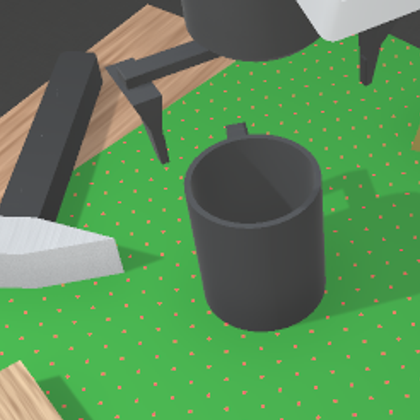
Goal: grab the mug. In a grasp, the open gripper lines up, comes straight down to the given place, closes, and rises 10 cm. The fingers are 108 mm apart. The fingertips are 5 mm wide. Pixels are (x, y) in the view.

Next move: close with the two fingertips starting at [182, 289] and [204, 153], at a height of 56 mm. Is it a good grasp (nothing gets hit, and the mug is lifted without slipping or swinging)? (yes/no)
no
